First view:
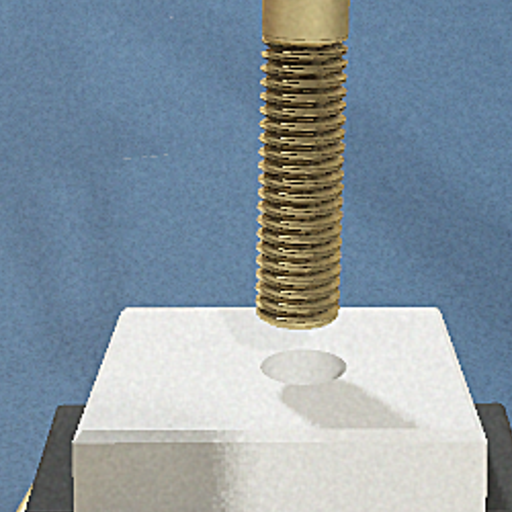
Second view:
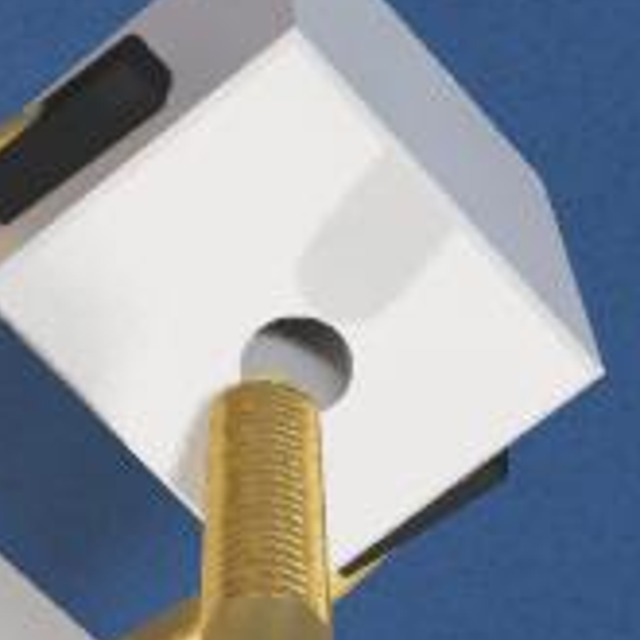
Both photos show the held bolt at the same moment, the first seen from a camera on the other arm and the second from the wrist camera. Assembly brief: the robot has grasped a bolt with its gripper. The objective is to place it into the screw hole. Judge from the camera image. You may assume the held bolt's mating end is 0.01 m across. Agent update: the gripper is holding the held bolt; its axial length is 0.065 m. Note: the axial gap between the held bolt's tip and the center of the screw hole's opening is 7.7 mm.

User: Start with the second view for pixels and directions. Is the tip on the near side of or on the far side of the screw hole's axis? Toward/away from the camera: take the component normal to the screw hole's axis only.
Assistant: far side
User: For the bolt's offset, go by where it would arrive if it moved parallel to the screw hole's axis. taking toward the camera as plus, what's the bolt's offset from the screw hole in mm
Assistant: -1.4 mm
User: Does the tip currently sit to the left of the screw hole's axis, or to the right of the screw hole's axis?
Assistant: left
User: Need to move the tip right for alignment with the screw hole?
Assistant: yes
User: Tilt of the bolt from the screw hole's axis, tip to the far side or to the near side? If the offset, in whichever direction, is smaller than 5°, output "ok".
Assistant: ok
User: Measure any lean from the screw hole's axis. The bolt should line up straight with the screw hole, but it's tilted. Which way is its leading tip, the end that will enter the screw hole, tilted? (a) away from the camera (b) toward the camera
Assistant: b
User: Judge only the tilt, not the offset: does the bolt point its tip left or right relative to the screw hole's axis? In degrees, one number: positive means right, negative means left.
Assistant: 0
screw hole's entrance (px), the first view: [303, 366]
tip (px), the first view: [297, 314]
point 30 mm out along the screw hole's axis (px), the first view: [303, 118]
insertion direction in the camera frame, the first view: [0.00, 0.99, 0.13]
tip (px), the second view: [264, 422]
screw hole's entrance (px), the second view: [296, 367]
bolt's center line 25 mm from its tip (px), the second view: [265, 587]
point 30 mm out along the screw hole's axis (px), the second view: [303, 541]
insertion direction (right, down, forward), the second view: [0.01, -0.33, 0.94]
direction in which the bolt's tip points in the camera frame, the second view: [0.01, -0.36, 0.93]
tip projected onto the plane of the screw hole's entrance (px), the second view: [263, 382]
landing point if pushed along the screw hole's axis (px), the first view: [297, 377]
